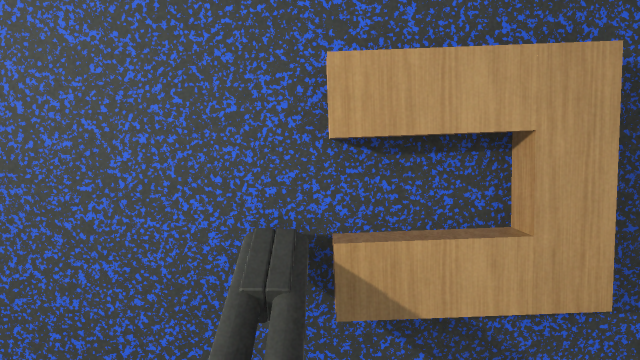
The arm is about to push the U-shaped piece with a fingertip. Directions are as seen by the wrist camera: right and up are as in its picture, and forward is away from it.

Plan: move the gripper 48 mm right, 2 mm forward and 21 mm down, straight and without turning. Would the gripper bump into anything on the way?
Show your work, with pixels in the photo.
Path of the gripper's tip: [276, 244] to [399, 297]
Height above the table: 8 mm to 8 mm
After 10 mm, a finger hits the U-shaped piece at [333, 253].
Answer: Yes
